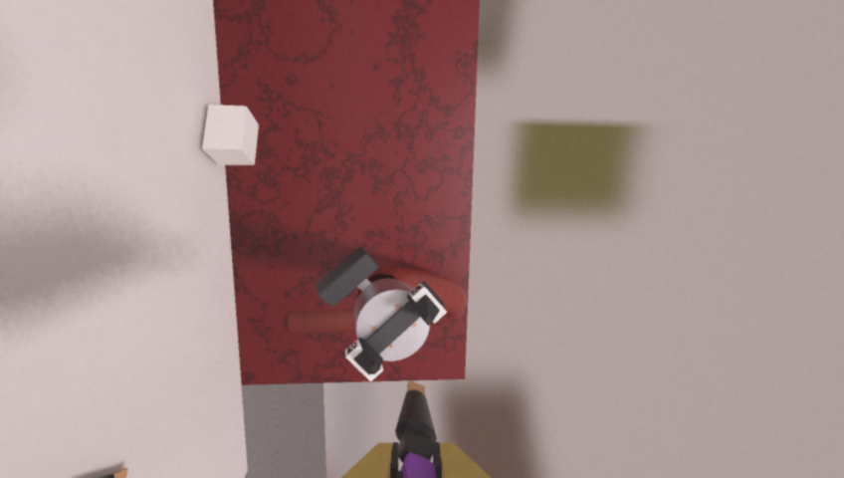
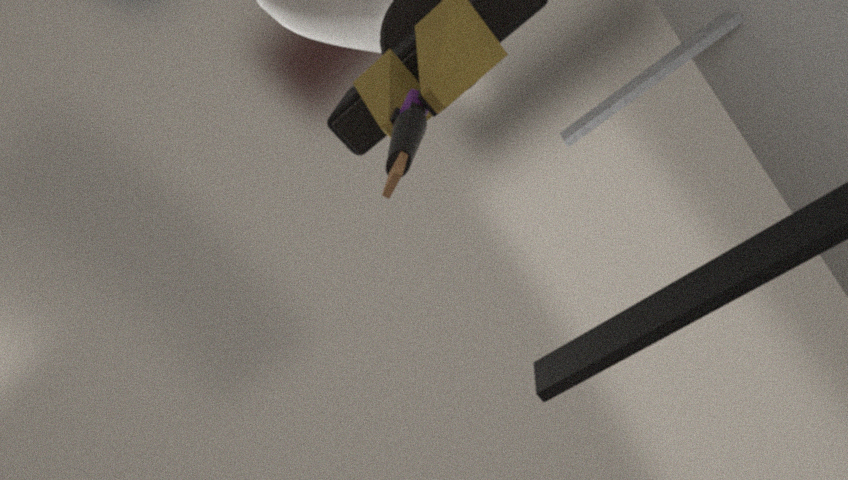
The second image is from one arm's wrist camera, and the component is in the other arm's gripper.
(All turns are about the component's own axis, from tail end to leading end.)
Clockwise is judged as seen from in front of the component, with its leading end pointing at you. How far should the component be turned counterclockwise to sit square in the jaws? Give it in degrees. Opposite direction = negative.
-22

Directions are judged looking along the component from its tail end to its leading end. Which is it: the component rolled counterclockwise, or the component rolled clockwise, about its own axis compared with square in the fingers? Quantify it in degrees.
clockwise, 22 degrees

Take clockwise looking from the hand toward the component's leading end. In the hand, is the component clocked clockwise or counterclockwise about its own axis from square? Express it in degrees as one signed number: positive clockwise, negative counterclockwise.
22
